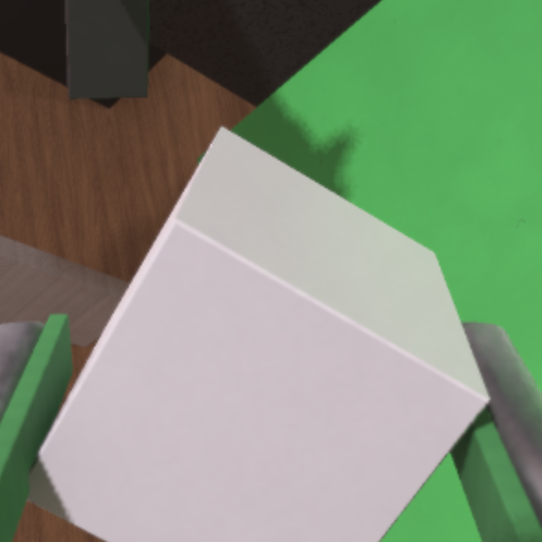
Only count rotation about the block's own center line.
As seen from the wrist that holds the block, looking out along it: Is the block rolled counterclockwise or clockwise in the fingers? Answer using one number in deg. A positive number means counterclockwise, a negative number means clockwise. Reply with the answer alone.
-30
